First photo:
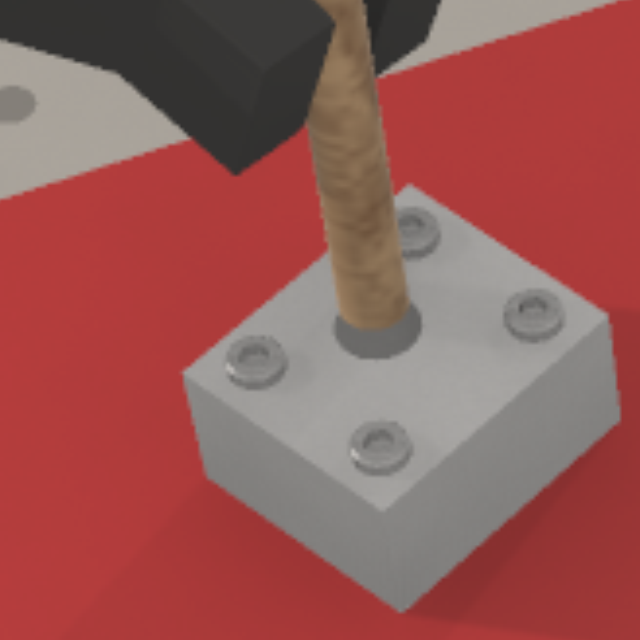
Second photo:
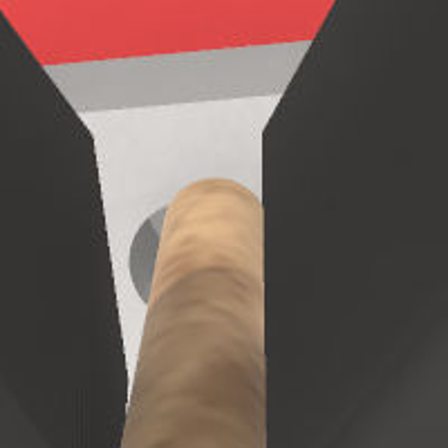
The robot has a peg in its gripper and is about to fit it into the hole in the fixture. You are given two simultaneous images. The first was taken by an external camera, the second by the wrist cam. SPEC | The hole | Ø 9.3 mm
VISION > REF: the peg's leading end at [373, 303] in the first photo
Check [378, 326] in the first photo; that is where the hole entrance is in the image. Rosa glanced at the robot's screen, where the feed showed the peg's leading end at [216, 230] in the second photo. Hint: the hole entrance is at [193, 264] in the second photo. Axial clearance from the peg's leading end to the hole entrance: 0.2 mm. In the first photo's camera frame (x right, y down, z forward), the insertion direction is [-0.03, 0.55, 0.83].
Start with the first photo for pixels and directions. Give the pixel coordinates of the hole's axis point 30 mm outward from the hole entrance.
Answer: [343, 131]
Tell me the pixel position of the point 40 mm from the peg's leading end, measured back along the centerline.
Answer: [330, 38]
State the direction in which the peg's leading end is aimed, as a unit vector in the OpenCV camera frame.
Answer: [-0.04, 0.55, 0.83]
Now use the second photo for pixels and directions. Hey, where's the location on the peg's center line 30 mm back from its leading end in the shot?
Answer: [200, 410]
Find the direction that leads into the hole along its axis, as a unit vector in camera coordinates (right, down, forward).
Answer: [0.01, -0.50, 0.86]
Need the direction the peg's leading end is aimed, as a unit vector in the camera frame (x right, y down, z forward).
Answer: [0.00, -0.51, 0.86]
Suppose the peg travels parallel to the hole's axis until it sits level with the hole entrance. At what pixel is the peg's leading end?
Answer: [216, 229]
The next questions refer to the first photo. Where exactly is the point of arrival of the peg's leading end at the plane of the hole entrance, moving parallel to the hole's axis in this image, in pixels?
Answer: [373, 304]
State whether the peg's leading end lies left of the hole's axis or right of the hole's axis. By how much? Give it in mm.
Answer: 0 mm
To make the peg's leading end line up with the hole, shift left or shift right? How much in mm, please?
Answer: 0 mm
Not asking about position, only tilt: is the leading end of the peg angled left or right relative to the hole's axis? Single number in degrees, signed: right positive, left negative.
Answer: -1
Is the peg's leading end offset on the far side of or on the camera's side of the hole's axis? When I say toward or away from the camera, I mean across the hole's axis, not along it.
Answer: far side
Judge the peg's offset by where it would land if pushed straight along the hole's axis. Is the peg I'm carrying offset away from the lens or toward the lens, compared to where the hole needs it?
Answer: It's offset away from the lens.
